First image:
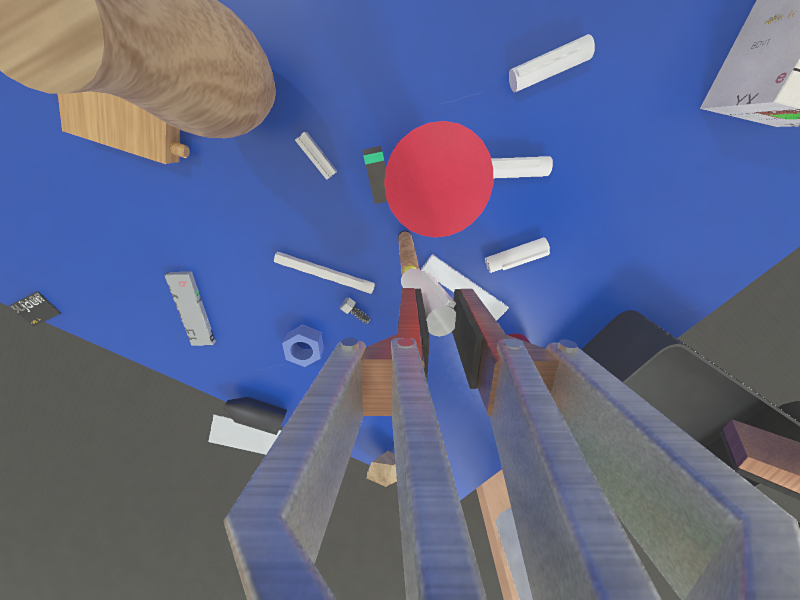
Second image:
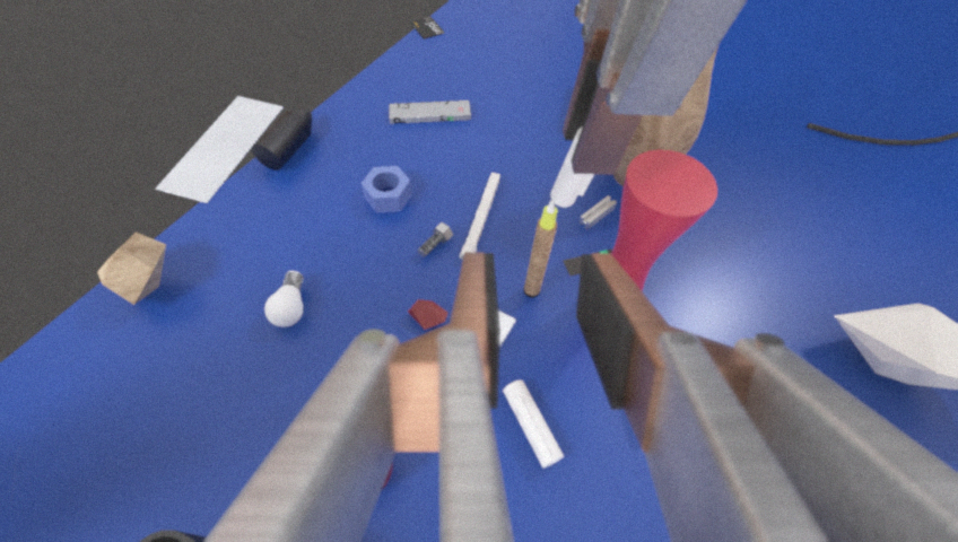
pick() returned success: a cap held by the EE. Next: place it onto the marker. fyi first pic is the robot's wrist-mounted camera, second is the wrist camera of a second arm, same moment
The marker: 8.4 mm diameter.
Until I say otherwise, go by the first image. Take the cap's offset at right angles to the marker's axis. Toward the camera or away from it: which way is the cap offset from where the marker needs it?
Toward

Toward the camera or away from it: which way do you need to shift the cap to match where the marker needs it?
Away

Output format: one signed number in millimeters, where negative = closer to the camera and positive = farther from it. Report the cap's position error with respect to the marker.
-5.0

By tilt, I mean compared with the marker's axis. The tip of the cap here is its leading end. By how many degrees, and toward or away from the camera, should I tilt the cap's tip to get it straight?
1.8 degrees, toward the camera.

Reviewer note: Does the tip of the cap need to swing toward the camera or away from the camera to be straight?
The tip needs to swing 1.8° toward the camera.

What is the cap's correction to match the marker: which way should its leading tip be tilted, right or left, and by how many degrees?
Right, 10.0 degrees

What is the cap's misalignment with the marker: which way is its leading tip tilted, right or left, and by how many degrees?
Left, 10.0 degrees
